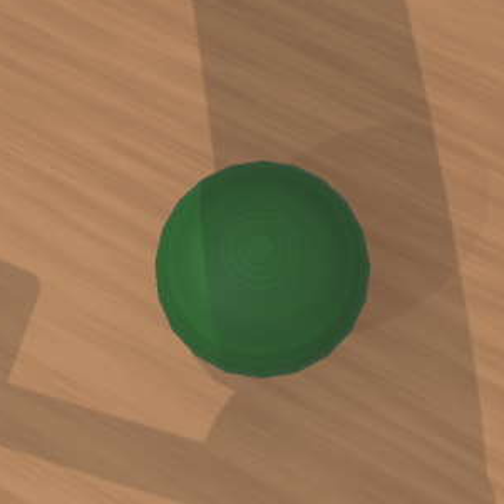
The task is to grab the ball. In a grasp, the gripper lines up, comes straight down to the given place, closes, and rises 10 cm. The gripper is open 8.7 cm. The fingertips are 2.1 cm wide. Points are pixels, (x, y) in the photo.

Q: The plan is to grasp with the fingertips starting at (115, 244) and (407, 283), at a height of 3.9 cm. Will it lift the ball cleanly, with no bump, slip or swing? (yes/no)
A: yes
